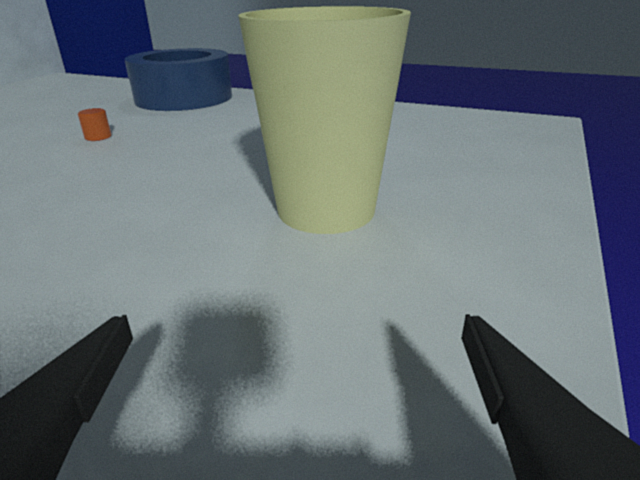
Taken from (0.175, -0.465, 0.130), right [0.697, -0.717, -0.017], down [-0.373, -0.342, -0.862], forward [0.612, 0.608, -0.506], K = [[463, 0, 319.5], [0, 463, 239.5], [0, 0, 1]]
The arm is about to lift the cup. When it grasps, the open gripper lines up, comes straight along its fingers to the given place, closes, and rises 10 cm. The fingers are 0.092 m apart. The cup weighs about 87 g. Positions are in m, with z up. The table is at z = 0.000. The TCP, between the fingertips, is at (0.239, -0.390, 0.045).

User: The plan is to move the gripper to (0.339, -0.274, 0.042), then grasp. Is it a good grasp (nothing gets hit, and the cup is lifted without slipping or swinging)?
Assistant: No
